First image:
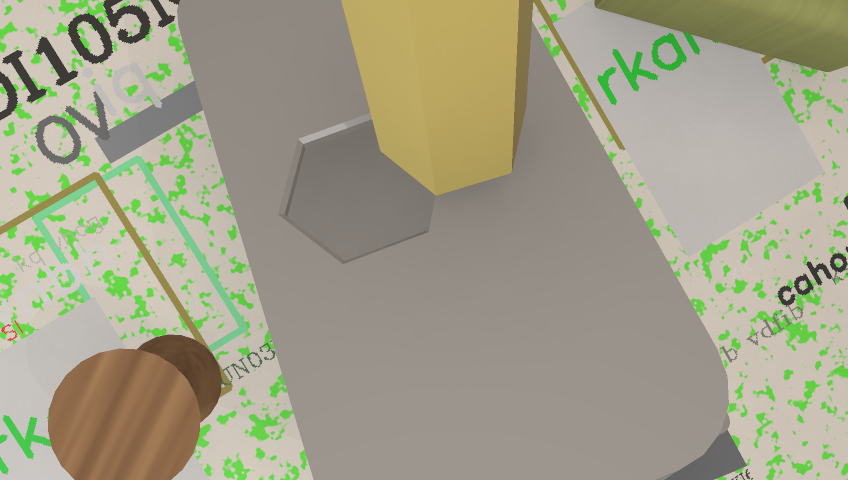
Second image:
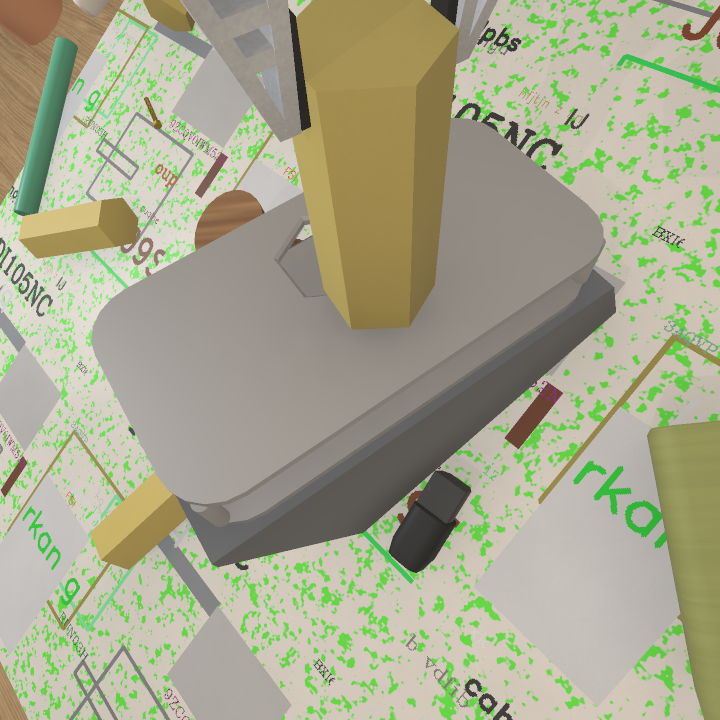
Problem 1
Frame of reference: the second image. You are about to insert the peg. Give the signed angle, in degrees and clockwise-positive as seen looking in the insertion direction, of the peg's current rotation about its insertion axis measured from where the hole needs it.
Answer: +4°

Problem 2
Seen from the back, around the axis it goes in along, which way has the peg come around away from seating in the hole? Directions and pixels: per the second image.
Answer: Clockwise

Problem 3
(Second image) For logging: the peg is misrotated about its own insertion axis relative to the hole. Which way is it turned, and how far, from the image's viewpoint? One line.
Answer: clockwise 4 degrees

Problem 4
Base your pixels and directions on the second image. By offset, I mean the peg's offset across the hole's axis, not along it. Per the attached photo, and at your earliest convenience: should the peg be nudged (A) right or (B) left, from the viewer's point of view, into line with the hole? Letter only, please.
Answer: B

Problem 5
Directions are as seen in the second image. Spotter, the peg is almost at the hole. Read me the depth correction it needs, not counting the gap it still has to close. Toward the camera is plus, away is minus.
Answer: -17.6 mm

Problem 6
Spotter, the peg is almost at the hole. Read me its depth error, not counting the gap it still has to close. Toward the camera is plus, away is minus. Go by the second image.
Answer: +17.6 mm

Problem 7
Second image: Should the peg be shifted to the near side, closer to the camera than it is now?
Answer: No
